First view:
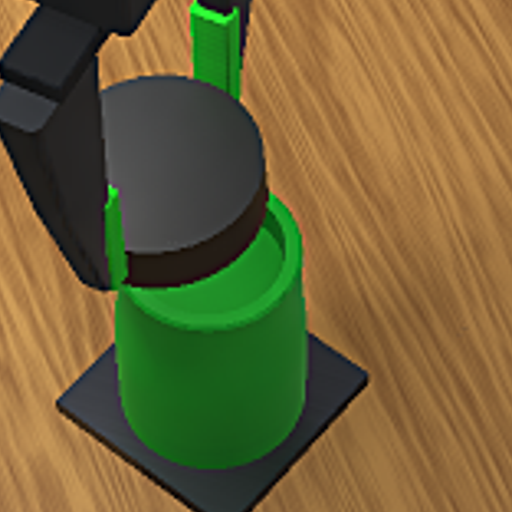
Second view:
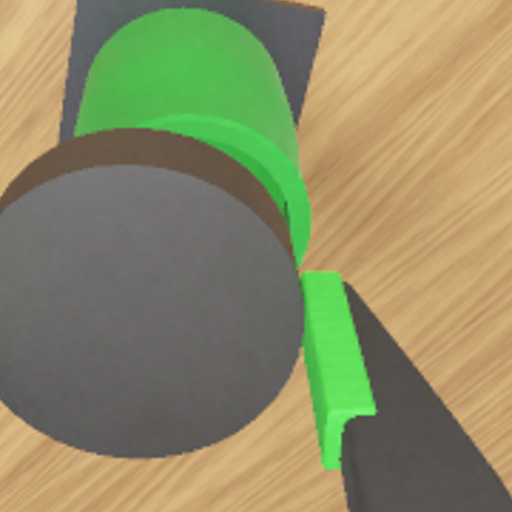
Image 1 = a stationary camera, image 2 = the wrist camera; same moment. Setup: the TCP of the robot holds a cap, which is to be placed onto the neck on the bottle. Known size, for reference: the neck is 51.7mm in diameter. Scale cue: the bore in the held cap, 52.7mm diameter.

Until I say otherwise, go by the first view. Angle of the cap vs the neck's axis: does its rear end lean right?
No
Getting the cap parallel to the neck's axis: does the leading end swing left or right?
Left
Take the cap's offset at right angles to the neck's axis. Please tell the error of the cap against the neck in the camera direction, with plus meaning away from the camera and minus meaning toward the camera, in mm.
-4.1 mm
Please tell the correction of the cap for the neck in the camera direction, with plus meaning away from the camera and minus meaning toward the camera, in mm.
+4.1 mm
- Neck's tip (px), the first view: (208, 248)
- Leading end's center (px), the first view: (162, 199)
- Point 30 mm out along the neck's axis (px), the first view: (206, 183)
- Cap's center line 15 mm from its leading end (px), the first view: (156, 165)
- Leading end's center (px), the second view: (137, 276)
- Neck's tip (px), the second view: (188, 231)
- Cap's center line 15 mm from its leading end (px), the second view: (131, 321)
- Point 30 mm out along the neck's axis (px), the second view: (191, 312)
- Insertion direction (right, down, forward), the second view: [0.02, -0.59, 0.81]
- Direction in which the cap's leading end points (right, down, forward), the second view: [0.06, -0.54, 0.84]
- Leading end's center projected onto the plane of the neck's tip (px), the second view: (141, 198)
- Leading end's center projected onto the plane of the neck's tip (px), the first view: (166, 263)
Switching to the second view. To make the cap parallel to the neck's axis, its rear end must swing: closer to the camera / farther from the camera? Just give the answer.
Farther
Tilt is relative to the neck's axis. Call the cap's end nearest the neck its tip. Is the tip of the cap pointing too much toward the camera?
No
